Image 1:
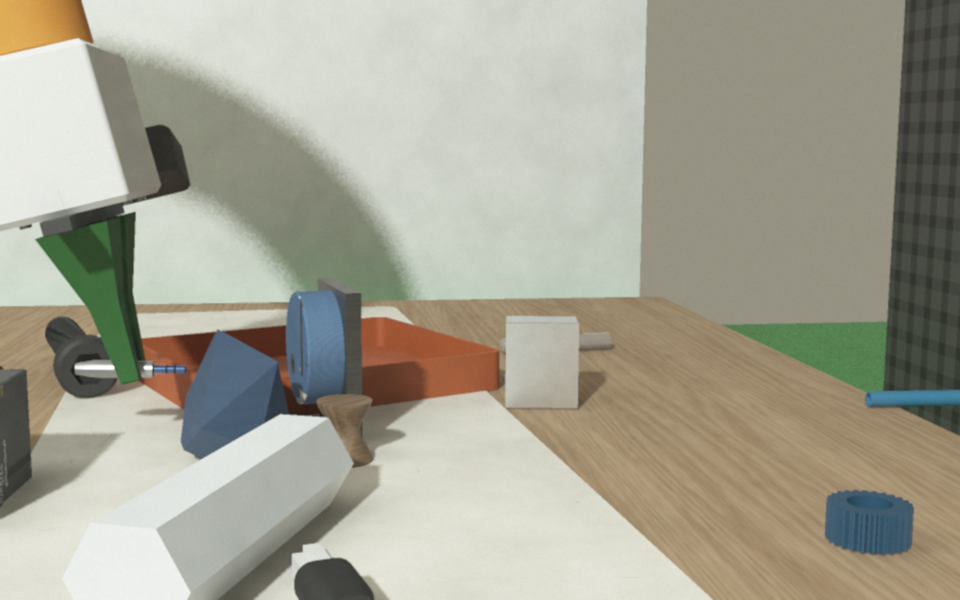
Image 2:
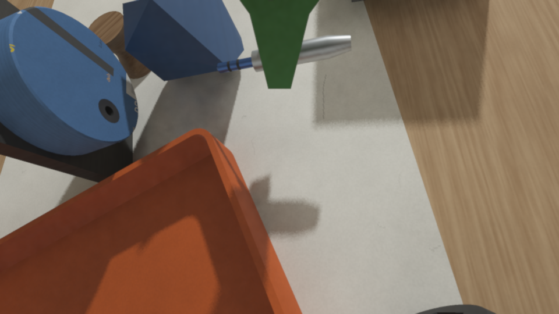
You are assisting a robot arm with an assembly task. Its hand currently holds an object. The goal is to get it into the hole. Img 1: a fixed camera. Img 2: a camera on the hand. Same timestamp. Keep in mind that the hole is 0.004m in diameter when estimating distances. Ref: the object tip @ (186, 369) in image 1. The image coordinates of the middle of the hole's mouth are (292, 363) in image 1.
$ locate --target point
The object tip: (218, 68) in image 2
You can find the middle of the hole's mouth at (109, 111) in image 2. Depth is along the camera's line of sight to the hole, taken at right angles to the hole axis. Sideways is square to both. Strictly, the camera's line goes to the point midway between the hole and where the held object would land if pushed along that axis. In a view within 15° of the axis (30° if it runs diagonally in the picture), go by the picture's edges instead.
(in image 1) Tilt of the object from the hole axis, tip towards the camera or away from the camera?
towards
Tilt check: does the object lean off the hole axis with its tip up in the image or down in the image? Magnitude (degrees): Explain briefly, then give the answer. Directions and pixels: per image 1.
Tip at (186, 369)
30 mm back along its center line: (115, 369)
If it were straight, that would be at (113, 374)
The difference has a component of 5.0 px up in the image
At about 2.33 px/mm, that's 5.0 / 2.33 = 2.1 mm
Its tail end leans asin(2.1 / 30) = 4° that way, so its tip points down in the image
Answer: 4 degrees down
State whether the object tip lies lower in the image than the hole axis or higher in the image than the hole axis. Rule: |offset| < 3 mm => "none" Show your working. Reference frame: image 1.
Tip at (186, 369), hole at (292, 363)
Gap along the axis ≈ 46.5 mm
Pushed straight in, it lands at (292, 362)
Its miss has a component of 1.2 px up in the image
Scale that way ≈ 2.23 px/mm
Offset = 1.2 / 2.23 = 0.5 mm
Answer: none
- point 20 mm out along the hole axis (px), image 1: (247, 366)
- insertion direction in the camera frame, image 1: [0.94, -0.04, 0.35]
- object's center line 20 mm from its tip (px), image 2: (271, 58)
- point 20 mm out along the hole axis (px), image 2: (154, 93)
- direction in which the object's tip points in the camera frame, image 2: [-0.96, 0.09, 0.25]
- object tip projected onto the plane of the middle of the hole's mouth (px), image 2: (108, 110)
